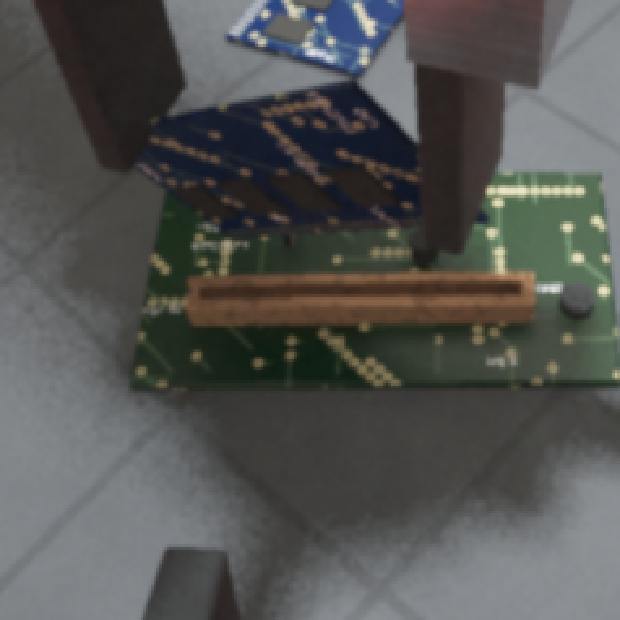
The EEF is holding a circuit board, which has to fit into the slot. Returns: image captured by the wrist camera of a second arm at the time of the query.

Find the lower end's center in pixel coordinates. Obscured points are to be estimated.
[346, 228]

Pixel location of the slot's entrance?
[357, 289]

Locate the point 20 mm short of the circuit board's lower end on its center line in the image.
[282, 175]

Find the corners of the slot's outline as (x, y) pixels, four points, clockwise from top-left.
[198, 285], [521, 281], [522, 294], [196, 298]

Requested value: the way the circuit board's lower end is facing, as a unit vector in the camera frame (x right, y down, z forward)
[0.49, 0.40, 0.77]

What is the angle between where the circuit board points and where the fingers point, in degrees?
31

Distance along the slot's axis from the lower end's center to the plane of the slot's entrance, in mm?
16.2 mm

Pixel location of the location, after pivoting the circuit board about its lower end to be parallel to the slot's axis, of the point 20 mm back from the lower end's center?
[336, 163]

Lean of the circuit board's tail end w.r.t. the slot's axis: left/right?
left

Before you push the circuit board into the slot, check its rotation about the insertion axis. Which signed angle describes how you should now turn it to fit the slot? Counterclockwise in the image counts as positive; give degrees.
+18°

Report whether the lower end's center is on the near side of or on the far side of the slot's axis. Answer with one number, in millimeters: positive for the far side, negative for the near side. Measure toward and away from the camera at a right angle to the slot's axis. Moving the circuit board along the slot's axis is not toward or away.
3.8

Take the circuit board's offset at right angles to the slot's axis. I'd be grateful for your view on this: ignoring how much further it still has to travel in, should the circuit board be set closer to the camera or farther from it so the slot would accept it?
closer

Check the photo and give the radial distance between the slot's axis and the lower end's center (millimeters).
3.8
